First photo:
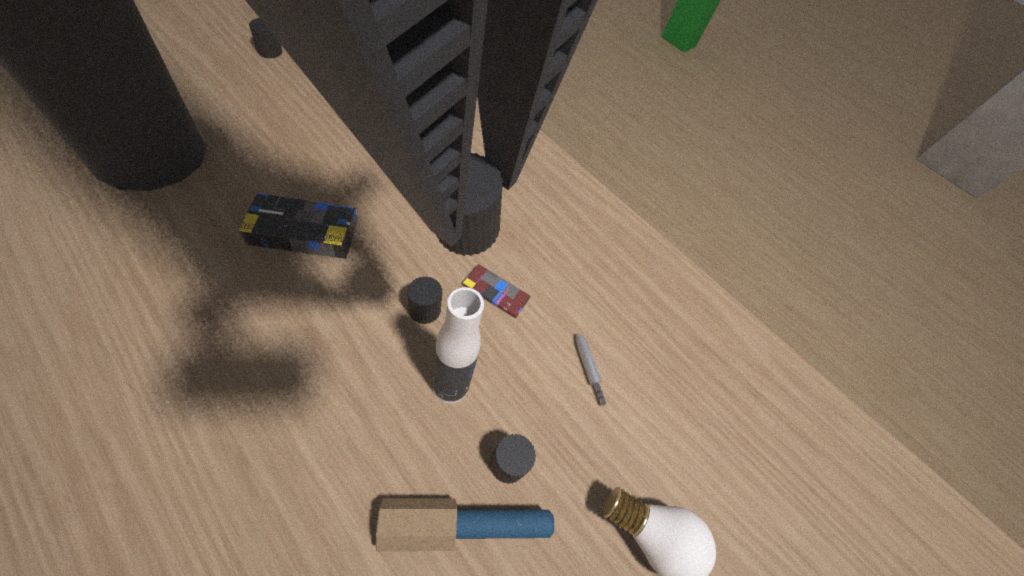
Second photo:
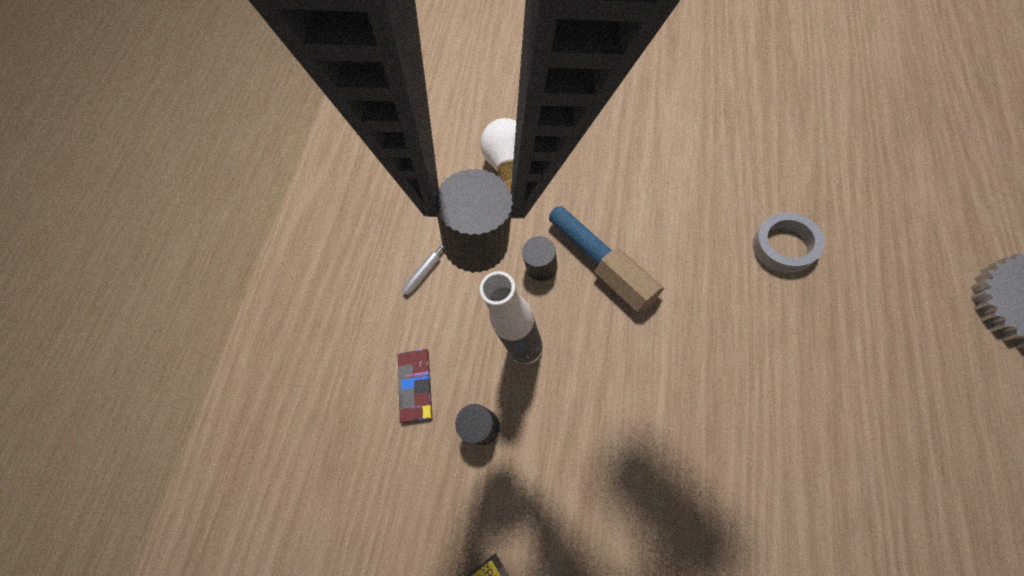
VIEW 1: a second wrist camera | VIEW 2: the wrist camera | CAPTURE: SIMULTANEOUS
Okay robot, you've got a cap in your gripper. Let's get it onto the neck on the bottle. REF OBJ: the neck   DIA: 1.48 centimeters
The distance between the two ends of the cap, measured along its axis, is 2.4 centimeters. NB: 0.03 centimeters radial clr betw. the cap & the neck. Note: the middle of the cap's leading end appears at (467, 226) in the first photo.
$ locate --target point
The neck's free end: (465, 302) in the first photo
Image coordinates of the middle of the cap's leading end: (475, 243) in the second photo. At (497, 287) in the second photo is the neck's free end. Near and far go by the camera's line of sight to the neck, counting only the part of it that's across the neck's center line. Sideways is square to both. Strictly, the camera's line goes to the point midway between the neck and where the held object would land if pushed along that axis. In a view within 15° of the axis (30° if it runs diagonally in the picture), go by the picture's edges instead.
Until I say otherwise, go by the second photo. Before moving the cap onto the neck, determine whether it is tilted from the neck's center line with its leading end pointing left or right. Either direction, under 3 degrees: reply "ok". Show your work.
Leading end at (475, 243)
20 mm back along its center line: (474, 208)
If it were straight, that would be at (459, 209)
The difference has a component of 13.9 px right
At about 3.68 px/mm, that's 13.9 / 3.68 = 3.8 mm
Its top leans asin(3.8 / 20) = 11° that way, so its leading end points left
=> left
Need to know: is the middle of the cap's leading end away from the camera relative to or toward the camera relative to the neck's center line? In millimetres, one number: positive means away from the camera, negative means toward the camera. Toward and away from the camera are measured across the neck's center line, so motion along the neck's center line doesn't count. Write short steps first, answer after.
The second photo: leading end at (475, 243), neck at (497, 287)
The first photo: leading end at (467, 226), neck at (465, 302)
Let g be the gap along the axis, d the offset away from the second photo's camera, and s the offset to the right in the second photo
s ≈ 0.0 mm
In the second photo it looks 15.5 mm out along the axis: 0.41 g + 0.91 d = 15.5
In the first photo it looks 23.7 mm out along the axis: 0.5 g - 0.13 d - 0.86 s = 23.7
Solving: g = 46.4 mm, d = -3.9 mm
=> -3.9
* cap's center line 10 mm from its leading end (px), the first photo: (466, 209)
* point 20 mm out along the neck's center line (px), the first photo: (470, 275)
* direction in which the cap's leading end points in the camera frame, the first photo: [-0.04, 0.39, 0.92]
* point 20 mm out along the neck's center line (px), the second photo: (487, 267)
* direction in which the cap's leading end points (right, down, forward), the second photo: [-0.04, 0.39, 0.92]
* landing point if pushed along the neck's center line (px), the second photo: (500, 295)
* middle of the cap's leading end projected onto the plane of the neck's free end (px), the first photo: (457, 299)
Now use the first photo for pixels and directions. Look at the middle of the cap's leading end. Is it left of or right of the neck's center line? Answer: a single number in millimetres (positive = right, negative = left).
-3.7
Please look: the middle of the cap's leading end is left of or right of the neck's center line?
left
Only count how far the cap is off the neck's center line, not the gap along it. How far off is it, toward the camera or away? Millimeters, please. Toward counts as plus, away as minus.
-0.7 mm
